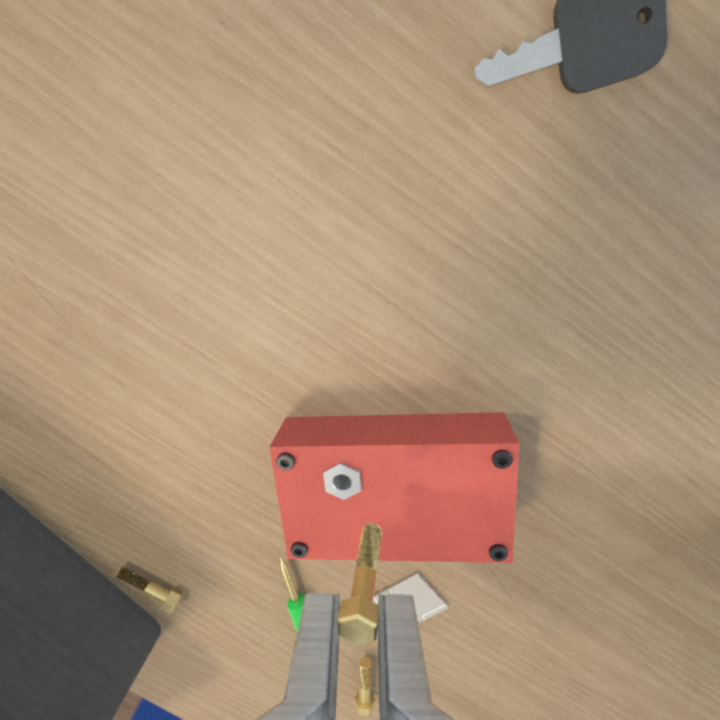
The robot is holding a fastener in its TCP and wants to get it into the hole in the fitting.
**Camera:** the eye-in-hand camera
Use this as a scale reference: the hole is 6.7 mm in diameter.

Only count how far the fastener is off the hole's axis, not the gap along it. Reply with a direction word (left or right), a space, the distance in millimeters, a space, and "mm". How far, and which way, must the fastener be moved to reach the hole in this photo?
left 12.2 mm
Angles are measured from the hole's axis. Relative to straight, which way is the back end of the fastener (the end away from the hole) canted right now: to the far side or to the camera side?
Far side
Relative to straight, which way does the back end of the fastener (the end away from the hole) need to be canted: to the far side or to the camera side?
Camera side
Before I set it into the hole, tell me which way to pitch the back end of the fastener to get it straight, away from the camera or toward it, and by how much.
Toward the camera by 4°
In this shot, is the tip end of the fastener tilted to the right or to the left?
It's tilted to the right.
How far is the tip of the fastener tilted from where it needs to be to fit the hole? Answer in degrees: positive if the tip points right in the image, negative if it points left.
+2°
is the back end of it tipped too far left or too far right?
left
